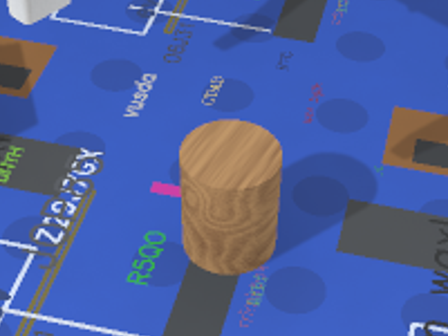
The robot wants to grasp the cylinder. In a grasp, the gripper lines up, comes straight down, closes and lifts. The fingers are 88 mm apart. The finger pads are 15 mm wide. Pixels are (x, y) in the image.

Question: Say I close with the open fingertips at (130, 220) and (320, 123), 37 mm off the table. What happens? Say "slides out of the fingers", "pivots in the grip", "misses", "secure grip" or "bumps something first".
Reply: secure grip
